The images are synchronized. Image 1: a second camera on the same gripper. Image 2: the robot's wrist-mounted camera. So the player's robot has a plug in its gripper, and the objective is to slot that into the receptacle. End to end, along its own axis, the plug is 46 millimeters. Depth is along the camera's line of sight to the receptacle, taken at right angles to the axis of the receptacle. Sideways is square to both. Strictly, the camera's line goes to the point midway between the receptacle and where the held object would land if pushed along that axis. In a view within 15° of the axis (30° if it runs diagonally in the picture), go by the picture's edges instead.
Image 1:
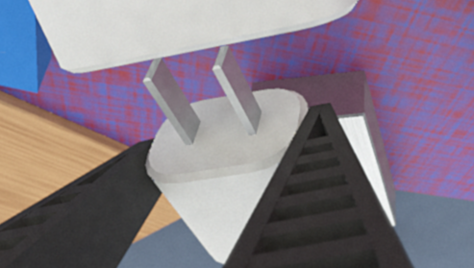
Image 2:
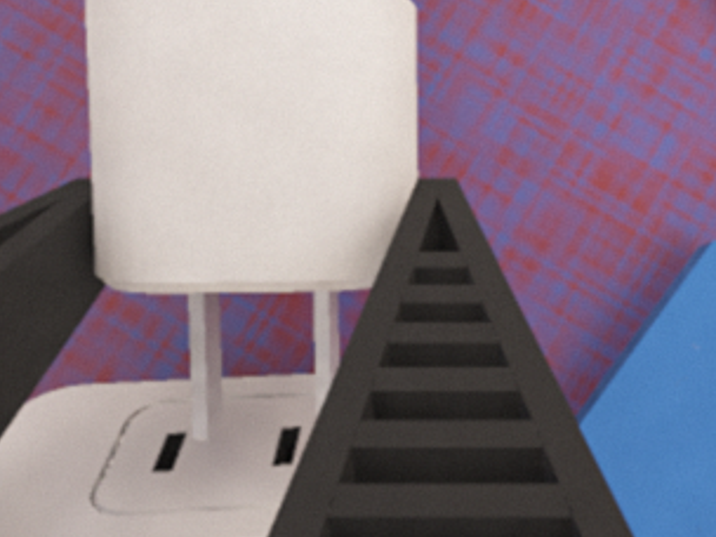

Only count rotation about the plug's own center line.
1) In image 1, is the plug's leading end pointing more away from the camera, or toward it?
Toward
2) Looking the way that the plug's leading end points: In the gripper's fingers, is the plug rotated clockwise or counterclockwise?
Counterclockwise
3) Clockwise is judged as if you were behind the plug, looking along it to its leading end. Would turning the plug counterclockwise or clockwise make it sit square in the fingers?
Clockwise
